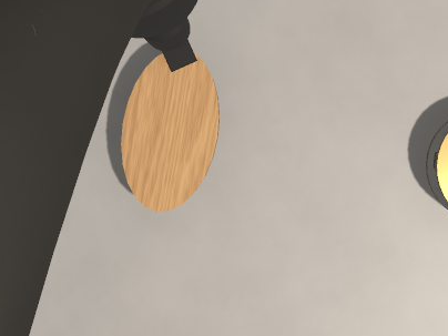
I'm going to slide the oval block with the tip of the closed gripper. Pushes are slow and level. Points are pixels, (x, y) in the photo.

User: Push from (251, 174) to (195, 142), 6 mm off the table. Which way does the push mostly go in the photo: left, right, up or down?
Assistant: left

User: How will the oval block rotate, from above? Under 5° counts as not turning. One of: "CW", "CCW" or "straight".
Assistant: straight
